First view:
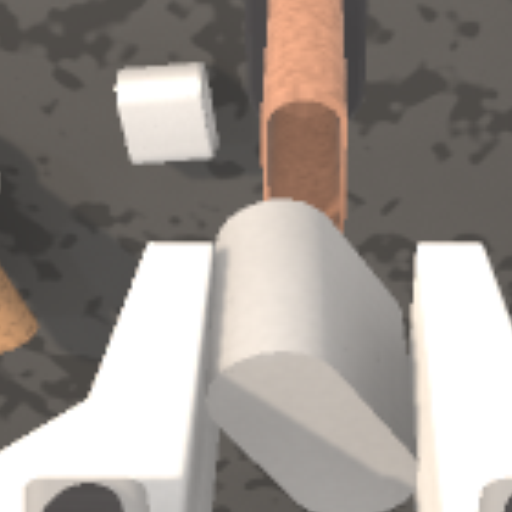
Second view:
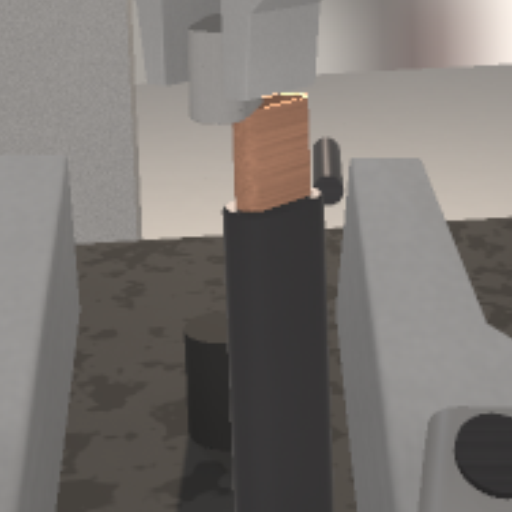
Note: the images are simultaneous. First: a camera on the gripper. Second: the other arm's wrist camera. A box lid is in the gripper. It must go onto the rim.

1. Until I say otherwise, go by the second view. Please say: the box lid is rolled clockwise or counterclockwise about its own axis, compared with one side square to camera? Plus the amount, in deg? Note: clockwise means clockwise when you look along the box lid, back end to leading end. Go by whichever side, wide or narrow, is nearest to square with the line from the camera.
16° clockwise
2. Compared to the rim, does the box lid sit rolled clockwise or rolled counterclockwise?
Counterclockwise
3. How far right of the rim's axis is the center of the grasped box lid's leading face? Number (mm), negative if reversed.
-7.6
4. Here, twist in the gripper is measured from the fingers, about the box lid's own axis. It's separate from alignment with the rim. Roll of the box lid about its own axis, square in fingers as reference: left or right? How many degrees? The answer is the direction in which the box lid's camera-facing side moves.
32° right
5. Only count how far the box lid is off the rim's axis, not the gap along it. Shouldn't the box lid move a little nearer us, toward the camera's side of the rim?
No
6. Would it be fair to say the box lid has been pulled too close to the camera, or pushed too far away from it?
pulled
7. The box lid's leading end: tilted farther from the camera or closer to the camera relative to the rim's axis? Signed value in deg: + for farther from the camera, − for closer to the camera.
1
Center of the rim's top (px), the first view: [304, 176]
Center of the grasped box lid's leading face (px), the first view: [311, 281]
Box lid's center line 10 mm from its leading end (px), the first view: [314, 379]
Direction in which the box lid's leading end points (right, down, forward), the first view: [-0.03, -0.54, 0.84]
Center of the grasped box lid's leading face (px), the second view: [227, 110]
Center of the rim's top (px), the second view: [270, 100]
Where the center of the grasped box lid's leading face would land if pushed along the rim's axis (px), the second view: [227, 112]
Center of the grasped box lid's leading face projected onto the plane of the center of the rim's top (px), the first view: [311, 279]
